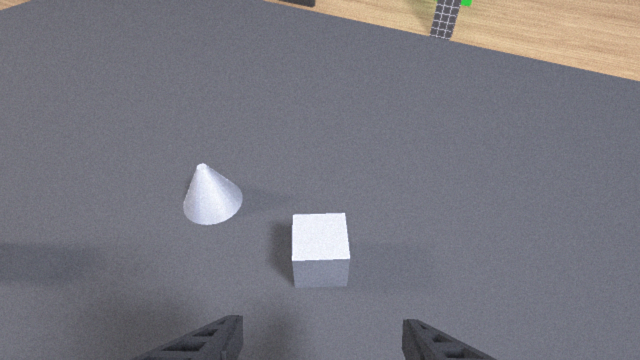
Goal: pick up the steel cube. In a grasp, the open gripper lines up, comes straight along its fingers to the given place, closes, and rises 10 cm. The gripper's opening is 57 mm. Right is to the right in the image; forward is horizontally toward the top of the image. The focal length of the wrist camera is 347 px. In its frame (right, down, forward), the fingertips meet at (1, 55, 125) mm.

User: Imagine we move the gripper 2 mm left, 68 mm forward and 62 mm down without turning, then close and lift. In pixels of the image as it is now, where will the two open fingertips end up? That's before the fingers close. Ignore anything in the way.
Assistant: (271, 257) and (363, 259)

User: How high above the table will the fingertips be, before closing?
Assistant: 29 mm

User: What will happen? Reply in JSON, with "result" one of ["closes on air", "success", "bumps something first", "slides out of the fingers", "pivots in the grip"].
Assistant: {"result": "success"}
